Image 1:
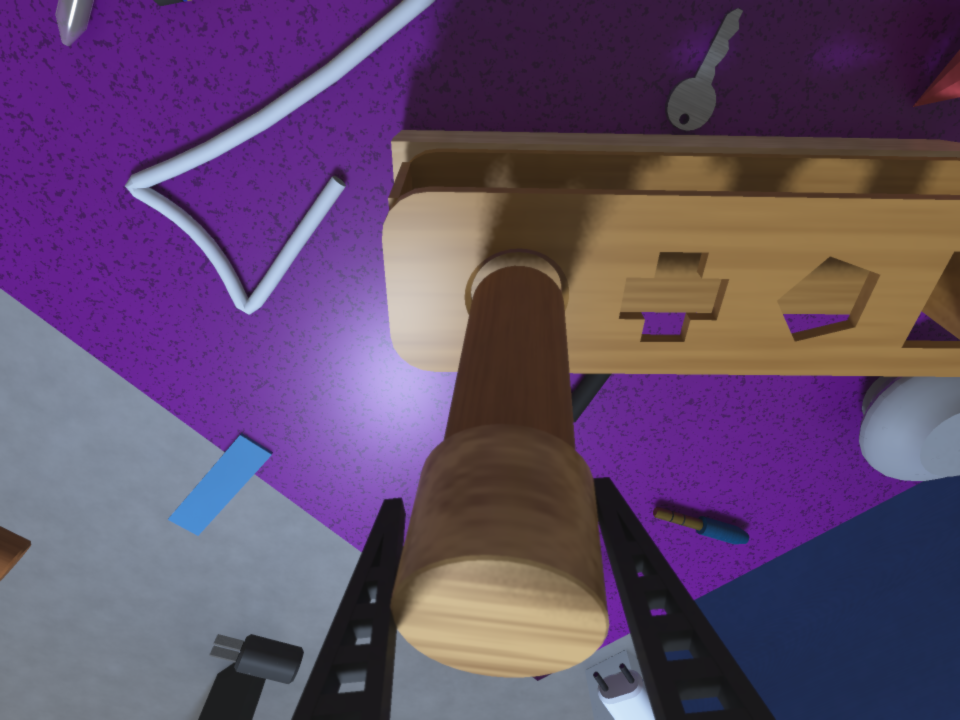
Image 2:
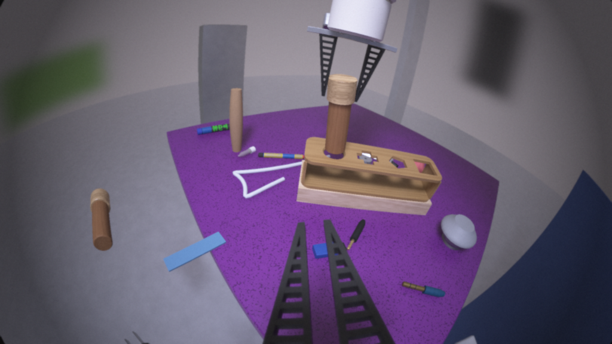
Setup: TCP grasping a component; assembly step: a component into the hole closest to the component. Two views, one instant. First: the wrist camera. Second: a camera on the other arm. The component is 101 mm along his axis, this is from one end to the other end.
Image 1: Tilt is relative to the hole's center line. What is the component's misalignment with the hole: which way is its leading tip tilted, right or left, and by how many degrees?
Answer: Right, 6 degrees
